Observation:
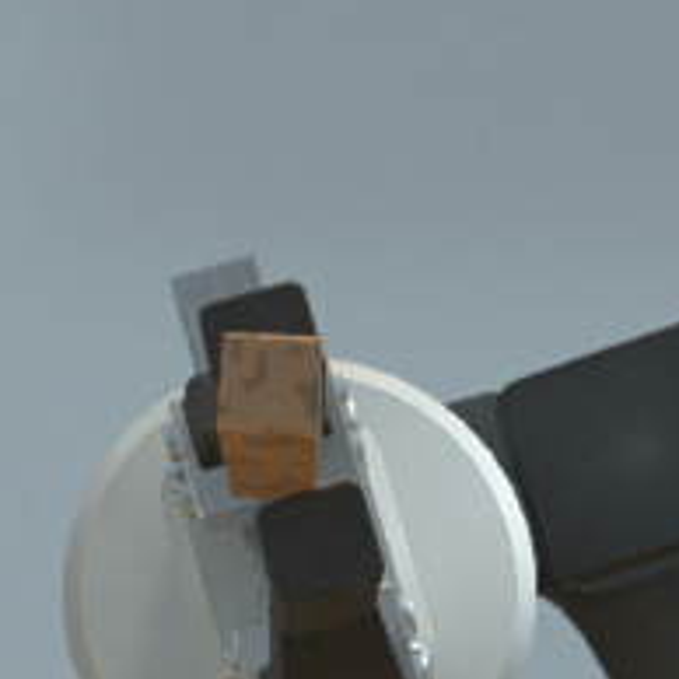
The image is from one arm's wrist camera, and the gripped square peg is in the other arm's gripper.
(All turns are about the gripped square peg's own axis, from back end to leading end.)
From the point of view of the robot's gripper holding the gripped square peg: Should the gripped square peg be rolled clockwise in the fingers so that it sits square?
yes
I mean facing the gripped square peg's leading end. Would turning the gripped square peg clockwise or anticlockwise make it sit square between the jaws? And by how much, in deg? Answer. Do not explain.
18.9 degrees anticlockwise
